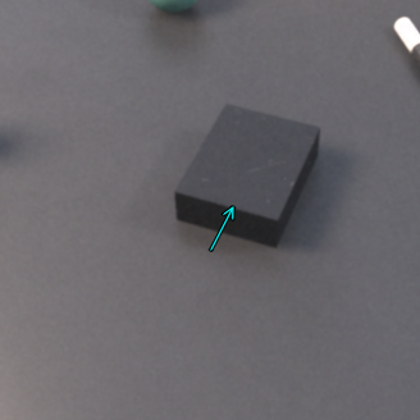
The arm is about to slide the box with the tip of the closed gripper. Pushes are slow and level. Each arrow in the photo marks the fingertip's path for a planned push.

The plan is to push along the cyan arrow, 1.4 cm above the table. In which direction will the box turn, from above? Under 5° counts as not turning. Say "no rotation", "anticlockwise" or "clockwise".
no rotation
